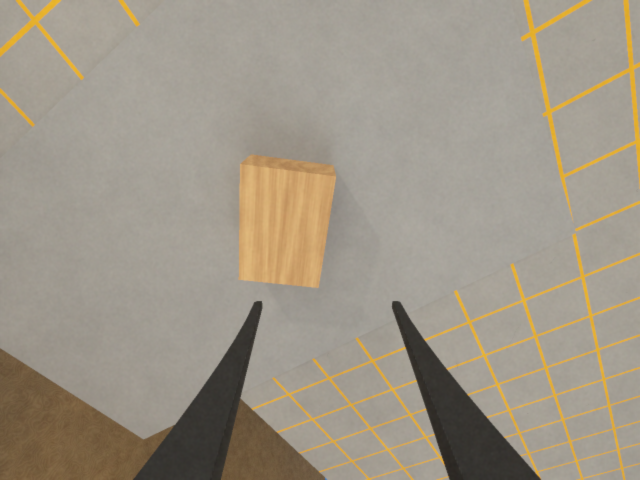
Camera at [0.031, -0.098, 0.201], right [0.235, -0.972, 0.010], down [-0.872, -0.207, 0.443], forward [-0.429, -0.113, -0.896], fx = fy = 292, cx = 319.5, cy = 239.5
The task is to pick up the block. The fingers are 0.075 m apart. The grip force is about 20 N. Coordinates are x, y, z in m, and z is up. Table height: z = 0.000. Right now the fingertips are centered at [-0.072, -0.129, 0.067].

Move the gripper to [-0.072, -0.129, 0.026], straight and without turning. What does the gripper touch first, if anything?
The block

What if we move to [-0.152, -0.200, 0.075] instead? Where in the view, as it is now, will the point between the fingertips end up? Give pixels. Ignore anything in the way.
[398, 419]

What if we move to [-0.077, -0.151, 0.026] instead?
[353, 279]

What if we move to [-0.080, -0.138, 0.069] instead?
[337, 319]

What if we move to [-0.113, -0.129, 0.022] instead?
[312, 308]

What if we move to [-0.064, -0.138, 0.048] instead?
[343, 277]

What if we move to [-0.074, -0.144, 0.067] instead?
[351, 310]

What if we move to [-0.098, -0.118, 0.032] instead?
[301, 297]

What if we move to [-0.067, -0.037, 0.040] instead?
[183, 242]
